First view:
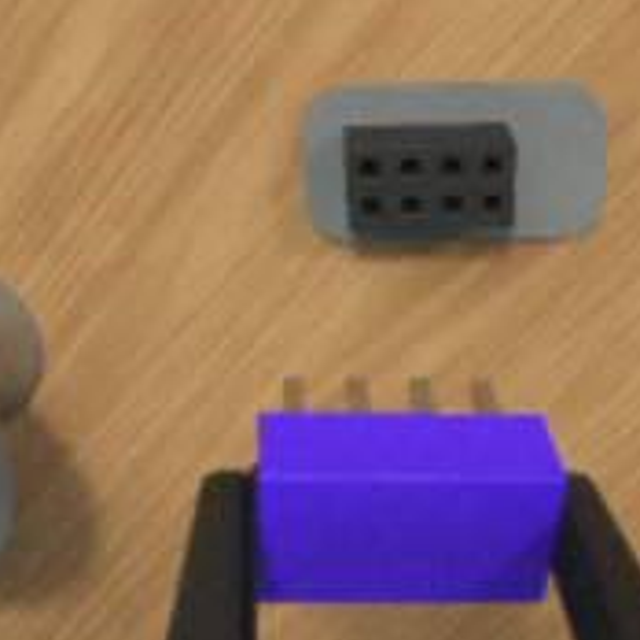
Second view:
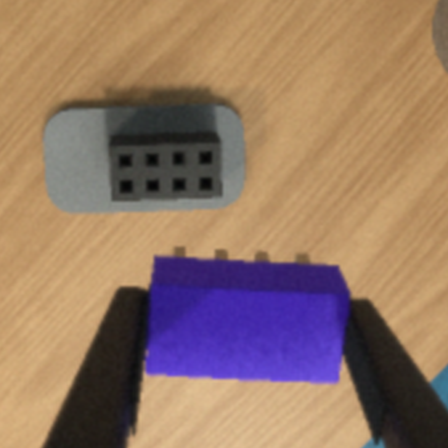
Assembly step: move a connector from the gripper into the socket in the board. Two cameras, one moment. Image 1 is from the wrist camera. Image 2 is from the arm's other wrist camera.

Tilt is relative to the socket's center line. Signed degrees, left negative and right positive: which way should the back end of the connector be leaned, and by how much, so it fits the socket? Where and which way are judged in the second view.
+4°
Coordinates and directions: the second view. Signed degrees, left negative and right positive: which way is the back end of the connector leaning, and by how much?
-4°
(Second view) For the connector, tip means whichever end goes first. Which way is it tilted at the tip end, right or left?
right
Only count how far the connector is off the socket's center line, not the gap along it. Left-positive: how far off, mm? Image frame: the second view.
-11 mm
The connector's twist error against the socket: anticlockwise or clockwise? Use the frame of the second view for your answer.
The twist error is clockwise.
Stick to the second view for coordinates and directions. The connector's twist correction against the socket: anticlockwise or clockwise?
The twist correction is anticlockwise.
